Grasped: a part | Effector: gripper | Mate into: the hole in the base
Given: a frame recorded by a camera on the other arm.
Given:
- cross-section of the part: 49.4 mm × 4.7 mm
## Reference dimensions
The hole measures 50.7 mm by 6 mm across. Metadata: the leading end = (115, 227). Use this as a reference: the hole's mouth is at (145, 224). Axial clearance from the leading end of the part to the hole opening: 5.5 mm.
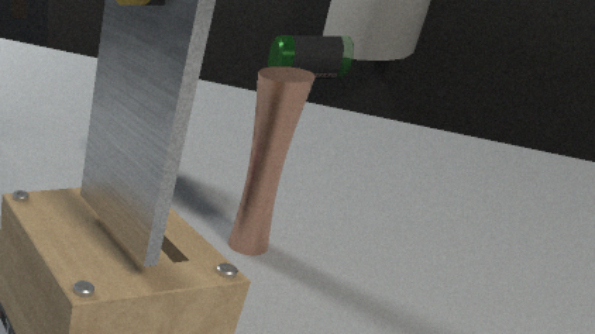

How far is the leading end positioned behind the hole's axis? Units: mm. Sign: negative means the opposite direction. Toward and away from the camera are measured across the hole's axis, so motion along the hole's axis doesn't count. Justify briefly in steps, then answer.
Leading end at (115, 227), hole at (145, 224)
Gap along the axis ≈ 5.5 mm
Pushed straight in, it lands at (112, 241)
Its miss has a component of 22.2 px toward the viewer
Scale that way ≈ 1.36 px/mm
Offset = 22.2 / 1.36 = 16.3 mm
=> -16.3
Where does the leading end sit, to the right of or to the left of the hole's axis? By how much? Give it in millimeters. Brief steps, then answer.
Leading end at (115, 227), hole at (145, 224)
Gap along the axis ≈ 5.5 mm
Pushed straight in, it lands at (112, 241)
Its miss has a component of 29.6 px to the left
Scale that way ≈ 2.94 px/mm
Offset = 29.6 / 2.94 = 10.1 mm
=> 10.1 mm left
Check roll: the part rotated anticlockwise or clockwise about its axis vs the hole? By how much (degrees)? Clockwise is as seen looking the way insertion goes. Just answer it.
1 deg anticlockwise
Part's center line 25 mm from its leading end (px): (127, 156)
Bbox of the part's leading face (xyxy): [80, 194, 157, 267]
